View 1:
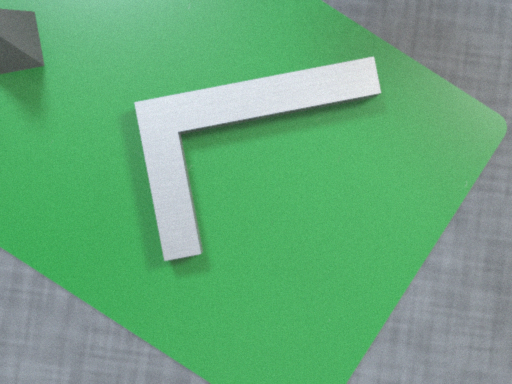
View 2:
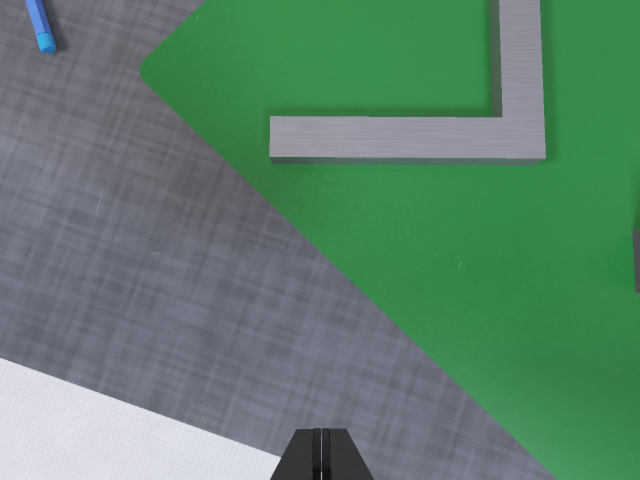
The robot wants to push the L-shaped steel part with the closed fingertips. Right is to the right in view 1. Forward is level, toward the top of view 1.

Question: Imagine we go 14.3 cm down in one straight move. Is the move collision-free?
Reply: No.
